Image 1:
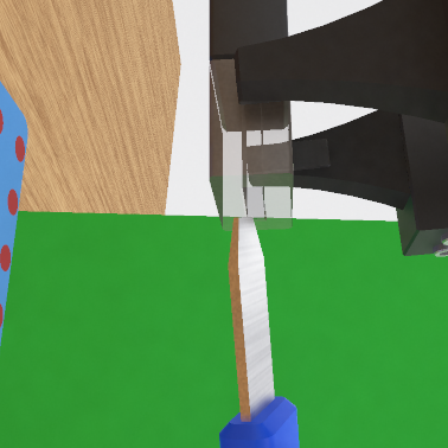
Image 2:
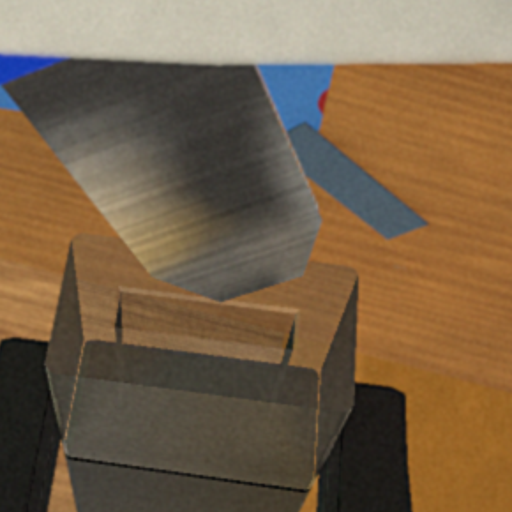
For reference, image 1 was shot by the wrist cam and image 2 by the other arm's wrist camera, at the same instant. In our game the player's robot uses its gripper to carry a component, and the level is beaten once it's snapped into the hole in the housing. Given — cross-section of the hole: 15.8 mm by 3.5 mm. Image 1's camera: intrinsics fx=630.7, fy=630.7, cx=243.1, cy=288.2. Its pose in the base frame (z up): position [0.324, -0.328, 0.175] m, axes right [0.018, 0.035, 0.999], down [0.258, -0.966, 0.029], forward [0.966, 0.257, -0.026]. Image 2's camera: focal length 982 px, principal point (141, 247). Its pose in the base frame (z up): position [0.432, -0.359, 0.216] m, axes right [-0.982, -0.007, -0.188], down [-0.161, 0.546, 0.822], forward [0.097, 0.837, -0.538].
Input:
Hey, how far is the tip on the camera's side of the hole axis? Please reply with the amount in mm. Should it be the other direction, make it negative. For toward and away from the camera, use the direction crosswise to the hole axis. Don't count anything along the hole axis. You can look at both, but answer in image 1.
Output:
4.2

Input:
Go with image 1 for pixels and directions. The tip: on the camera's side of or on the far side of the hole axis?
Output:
camera's side

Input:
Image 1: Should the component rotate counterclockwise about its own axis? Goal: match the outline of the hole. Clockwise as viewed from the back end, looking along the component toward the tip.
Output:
no

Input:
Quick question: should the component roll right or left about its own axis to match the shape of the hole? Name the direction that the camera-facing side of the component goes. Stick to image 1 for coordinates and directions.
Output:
right

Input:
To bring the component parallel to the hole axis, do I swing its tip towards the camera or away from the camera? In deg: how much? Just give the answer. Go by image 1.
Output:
away, 21 deg

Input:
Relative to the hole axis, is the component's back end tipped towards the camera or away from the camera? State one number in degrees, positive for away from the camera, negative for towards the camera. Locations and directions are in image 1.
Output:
21

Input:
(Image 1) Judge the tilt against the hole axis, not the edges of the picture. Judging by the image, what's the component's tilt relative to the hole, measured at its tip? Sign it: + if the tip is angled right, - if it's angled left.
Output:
-4°

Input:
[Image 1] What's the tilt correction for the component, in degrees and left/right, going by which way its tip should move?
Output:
4° right
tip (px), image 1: (243, 217)
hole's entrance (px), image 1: (254, 205)
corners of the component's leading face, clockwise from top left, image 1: (233, 217), (238, 217), (252, 216), (247, 216)
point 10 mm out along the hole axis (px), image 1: (255, 256)
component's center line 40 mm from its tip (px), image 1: (260, 433)
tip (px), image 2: (260, 284)
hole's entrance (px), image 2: (205, 318)
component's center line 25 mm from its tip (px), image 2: (157, 113)
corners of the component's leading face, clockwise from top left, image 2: (218, 293), (300, 266), (302, 275), (220, 302)
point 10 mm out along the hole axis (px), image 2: (212, 262)
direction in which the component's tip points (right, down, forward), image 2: [0.37, 0.48, 0.80]
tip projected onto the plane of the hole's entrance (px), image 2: (255, 305)
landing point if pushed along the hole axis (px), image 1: (243, 196)

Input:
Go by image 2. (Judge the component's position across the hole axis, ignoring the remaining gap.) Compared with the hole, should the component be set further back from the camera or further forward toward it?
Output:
Further forward
